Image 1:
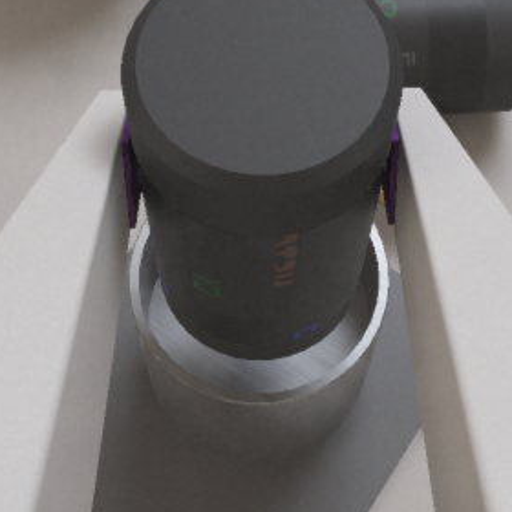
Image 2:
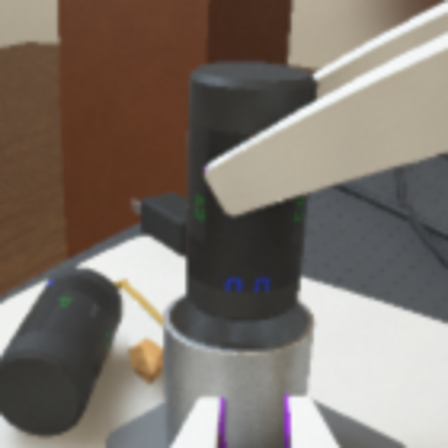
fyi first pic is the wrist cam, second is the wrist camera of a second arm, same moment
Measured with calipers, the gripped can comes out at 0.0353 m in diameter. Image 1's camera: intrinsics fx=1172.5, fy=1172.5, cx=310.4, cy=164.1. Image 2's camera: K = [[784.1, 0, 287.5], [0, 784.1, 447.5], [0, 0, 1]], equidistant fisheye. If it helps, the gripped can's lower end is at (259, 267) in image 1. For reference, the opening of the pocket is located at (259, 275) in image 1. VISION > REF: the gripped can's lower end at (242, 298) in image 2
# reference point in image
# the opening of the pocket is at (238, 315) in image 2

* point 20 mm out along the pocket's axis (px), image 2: (241, 257)
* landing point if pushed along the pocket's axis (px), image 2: (241, 315)
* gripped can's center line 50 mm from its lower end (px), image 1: (261, 138)
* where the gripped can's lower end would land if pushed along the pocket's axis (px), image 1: (259, 279)
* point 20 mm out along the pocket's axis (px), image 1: (260, 232)
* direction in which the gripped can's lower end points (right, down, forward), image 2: [-0.07, 0.80, 0.60]

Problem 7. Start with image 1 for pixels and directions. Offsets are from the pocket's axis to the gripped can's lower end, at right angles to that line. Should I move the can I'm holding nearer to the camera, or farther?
I should move it farther.
